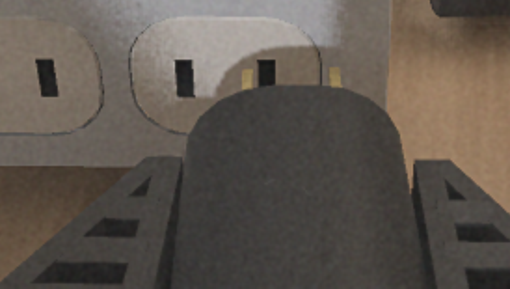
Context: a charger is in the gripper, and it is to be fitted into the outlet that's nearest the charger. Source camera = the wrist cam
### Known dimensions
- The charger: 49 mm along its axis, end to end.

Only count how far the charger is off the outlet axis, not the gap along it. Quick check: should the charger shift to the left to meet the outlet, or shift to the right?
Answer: It should shift to the left.
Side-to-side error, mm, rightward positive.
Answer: 10 mm
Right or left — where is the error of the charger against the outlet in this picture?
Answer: Right
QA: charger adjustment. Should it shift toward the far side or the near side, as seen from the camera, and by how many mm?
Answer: Far side, 4 mm
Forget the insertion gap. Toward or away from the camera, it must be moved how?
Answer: Away from the camera
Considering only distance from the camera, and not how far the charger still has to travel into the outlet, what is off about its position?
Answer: It is too close to the camera
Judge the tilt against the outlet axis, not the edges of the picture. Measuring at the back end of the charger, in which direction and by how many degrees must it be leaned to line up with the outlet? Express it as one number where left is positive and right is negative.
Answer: +2.3°
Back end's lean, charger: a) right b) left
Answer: a
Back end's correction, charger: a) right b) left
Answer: b
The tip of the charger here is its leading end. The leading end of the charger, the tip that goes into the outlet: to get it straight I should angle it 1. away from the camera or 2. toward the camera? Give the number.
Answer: 2
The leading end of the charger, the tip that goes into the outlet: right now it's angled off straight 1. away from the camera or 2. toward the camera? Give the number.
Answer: 1
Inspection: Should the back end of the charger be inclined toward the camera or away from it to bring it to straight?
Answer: The back end should be inclined 2.6° away from the camera.
